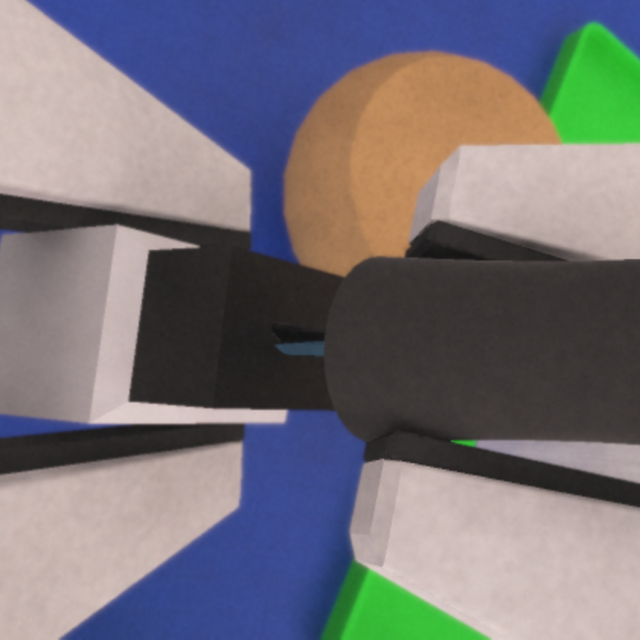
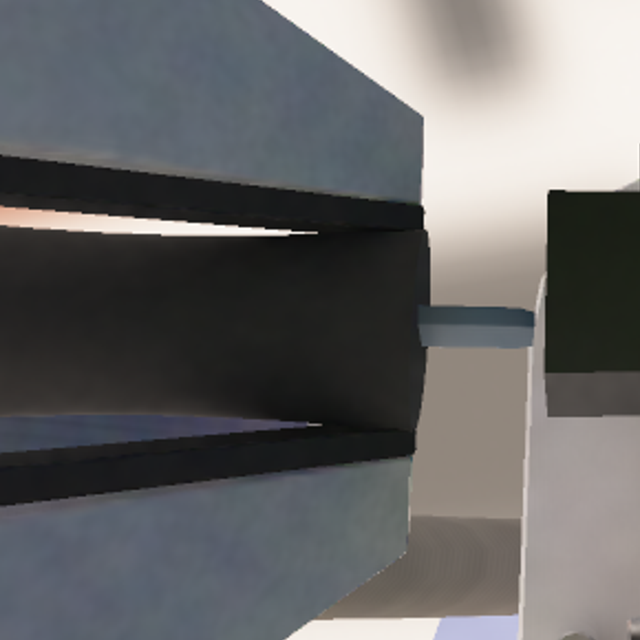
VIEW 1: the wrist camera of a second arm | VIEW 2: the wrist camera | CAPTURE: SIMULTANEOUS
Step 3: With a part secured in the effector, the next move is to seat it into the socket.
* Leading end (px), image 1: [298, 347]
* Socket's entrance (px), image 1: [305, 337]
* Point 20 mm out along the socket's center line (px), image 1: [572, 343]
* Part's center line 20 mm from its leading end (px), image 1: [582, 350]
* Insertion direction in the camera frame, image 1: [-0.88, 0.03, 0.47]
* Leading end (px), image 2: [533, 332]
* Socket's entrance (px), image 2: [547, 313]
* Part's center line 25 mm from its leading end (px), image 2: [86, 322]
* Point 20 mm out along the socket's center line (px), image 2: [194, 314]
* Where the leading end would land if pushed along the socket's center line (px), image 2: [547, 332]
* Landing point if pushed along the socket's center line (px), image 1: [289, 347]

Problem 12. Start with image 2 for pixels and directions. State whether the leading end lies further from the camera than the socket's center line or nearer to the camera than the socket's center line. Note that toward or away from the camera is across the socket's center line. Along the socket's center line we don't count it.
Further

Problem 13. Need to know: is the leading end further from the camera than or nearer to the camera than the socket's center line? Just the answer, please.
Further

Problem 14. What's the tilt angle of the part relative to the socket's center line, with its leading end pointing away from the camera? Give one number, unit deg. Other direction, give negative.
3

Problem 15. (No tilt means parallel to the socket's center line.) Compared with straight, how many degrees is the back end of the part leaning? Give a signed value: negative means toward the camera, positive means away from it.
-3°

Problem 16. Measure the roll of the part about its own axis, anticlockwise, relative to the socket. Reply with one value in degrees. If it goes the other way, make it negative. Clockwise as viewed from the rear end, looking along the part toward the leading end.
8

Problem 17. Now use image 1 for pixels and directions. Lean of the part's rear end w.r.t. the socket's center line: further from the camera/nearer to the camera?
Further

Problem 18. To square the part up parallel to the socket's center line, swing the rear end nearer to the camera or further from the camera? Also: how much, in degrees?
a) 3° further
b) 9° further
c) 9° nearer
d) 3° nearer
d
